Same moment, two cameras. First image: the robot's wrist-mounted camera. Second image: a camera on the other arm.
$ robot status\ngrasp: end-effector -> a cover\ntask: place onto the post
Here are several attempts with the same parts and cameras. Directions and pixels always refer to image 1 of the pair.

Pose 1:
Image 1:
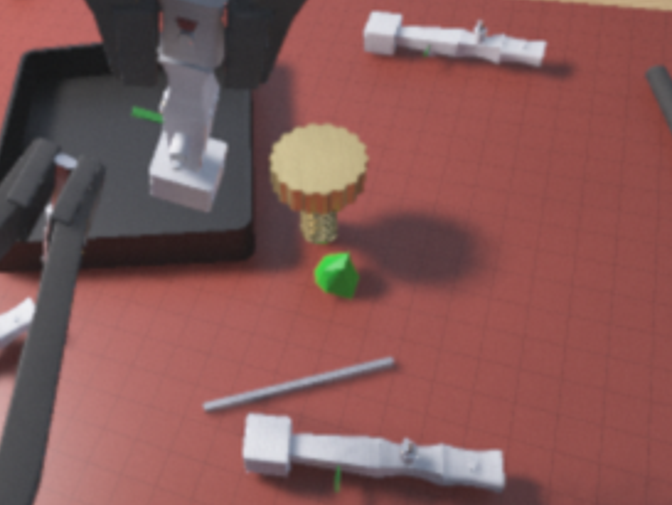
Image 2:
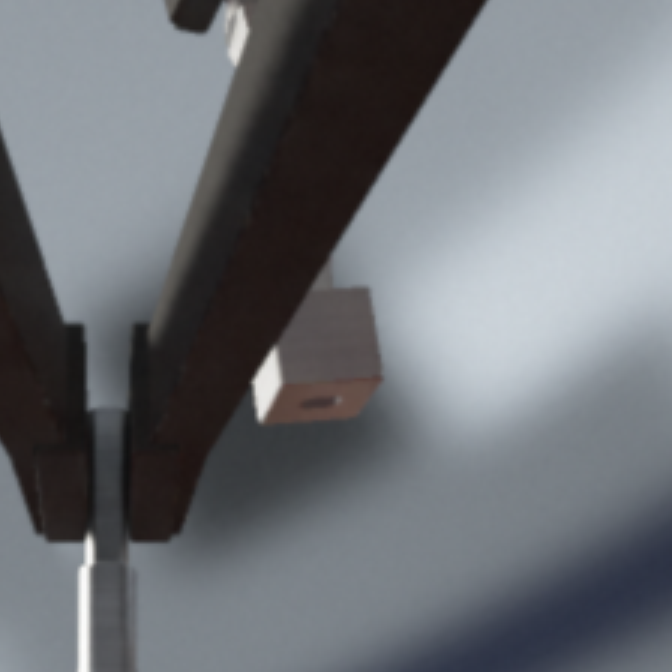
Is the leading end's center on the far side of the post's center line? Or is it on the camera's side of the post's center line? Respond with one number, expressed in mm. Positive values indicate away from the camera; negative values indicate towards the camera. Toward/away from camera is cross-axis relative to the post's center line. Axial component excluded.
-1.5
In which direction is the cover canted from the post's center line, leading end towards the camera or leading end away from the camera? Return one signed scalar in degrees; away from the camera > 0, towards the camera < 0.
13
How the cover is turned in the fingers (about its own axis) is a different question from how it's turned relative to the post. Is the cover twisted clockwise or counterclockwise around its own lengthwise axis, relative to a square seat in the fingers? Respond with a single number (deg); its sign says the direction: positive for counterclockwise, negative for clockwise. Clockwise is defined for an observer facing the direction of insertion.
-16
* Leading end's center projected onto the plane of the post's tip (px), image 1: [183, 193]
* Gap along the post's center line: 6.0 mm

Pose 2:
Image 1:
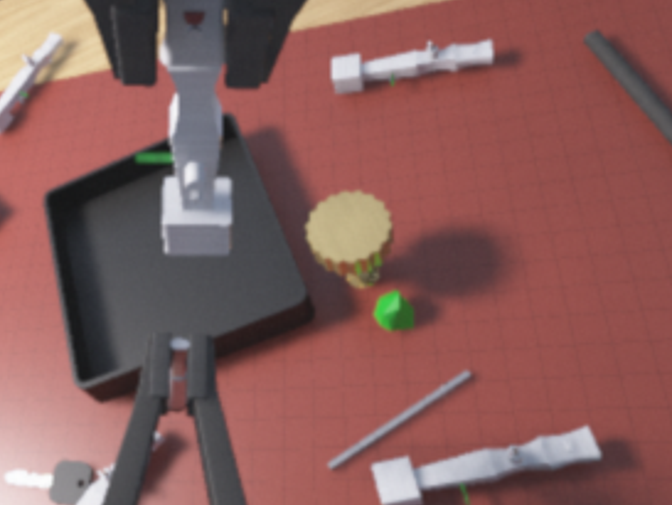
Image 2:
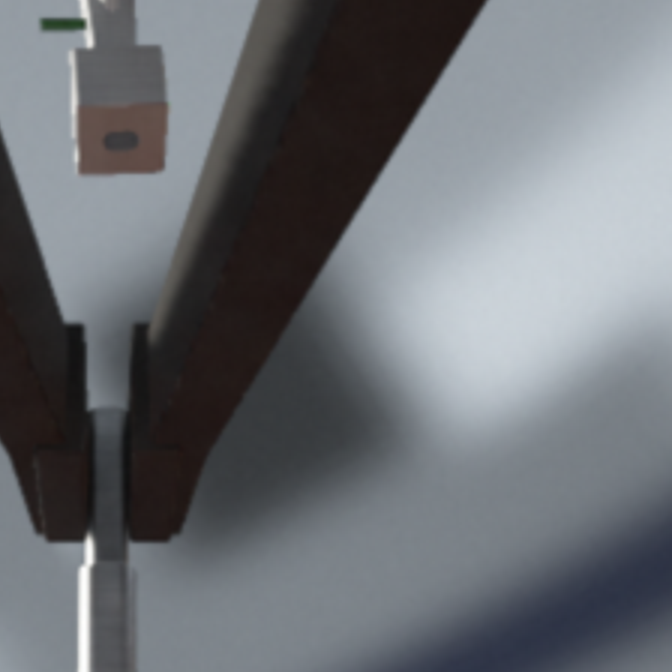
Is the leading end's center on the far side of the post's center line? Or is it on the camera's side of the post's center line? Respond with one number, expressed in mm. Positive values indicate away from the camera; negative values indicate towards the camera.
4.8
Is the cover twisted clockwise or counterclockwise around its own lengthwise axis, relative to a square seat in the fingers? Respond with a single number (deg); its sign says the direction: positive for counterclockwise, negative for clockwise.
0
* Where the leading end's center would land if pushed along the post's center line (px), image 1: [187, 331]
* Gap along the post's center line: 64.3 mm

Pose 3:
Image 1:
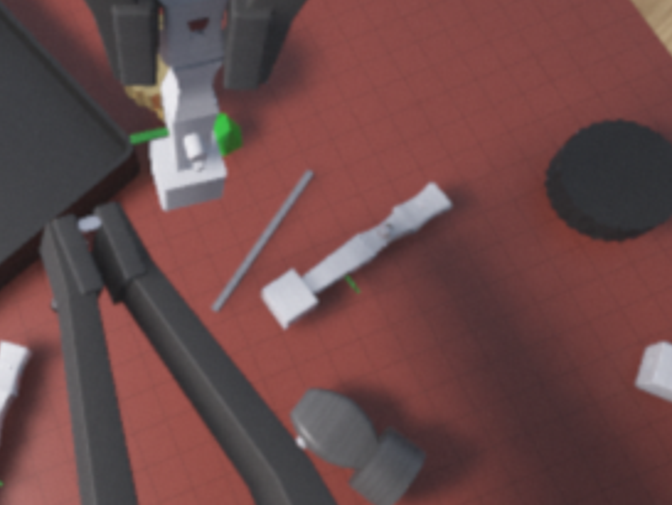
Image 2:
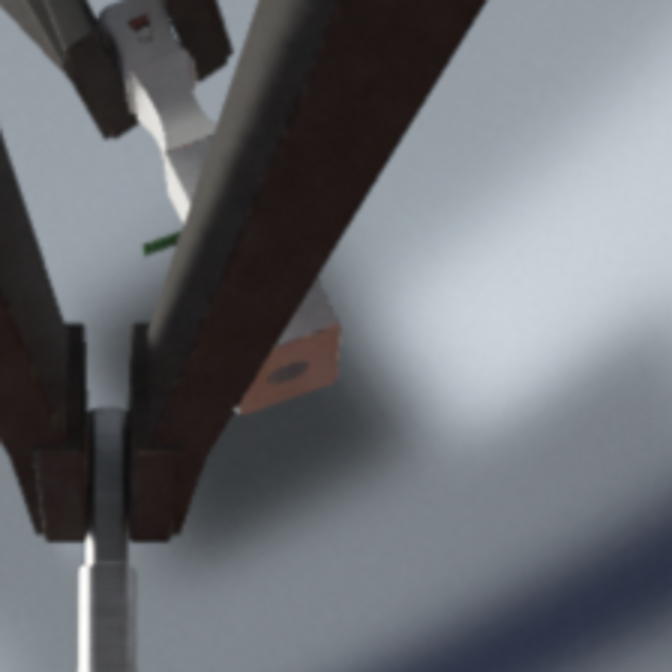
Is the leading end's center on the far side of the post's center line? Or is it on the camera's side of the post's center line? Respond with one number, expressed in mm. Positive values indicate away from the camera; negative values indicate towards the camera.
19.7
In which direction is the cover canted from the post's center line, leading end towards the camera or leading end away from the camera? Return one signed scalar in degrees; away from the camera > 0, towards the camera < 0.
12
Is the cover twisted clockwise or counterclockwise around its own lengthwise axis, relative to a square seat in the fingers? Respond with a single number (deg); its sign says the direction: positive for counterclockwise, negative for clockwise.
16
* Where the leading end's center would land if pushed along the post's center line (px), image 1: [180, 195]
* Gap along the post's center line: 8.0 mm

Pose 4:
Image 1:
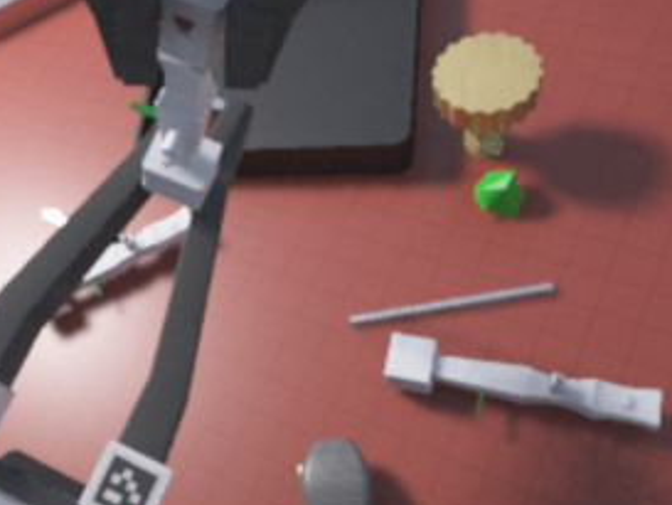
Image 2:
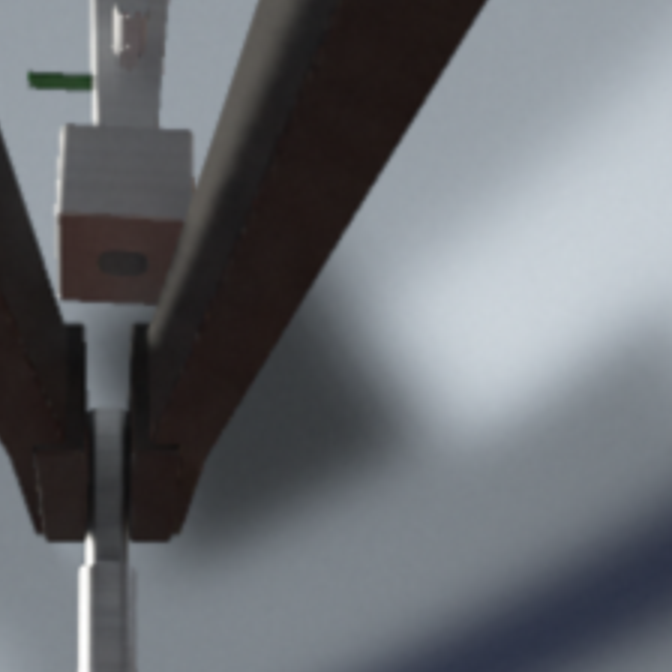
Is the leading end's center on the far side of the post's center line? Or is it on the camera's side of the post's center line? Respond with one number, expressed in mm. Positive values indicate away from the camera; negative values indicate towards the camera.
-25.3
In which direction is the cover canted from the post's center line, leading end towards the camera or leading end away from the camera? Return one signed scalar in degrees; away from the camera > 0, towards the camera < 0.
1
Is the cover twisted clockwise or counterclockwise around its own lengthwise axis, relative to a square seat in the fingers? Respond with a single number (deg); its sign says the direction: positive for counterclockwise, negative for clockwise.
-22
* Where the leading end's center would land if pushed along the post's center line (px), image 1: [180, 181]
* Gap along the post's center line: 2.0 mm

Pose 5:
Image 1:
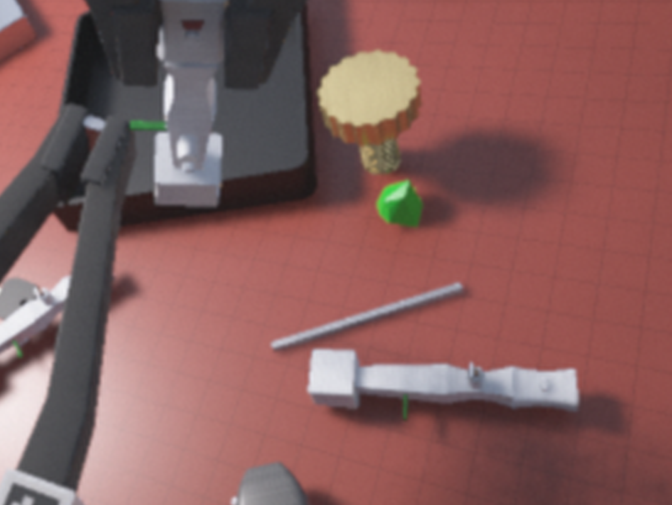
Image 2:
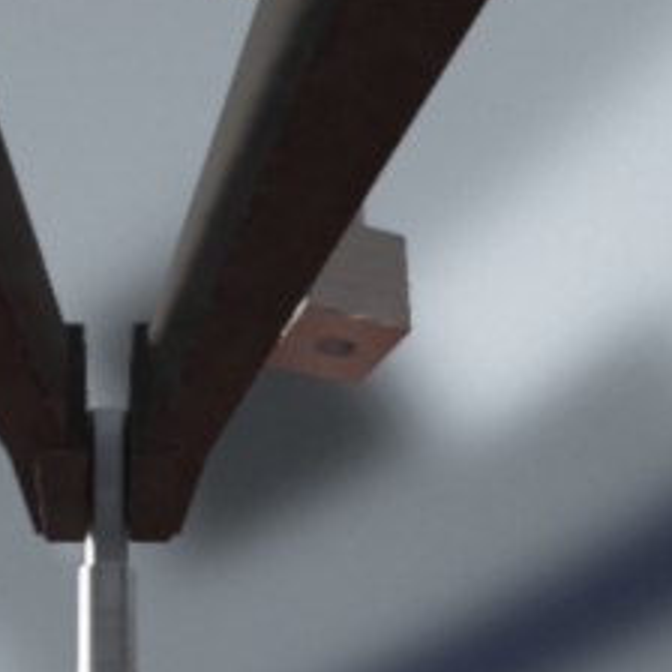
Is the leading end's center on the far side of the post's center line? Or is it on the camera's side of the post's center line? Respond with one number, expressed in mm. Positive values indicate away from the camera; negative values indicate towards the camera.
-22.6
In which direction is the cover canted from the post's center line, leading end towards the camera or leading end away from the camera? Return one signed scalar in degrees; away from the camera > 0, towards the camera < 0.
7
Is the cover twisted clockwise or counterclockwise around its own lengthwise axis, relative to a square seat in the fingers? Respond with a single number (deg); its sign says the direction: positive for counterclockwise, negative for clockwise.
0
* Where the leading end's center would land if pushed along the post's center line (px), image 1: [187, 186]
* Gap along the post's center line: 2.6 mm
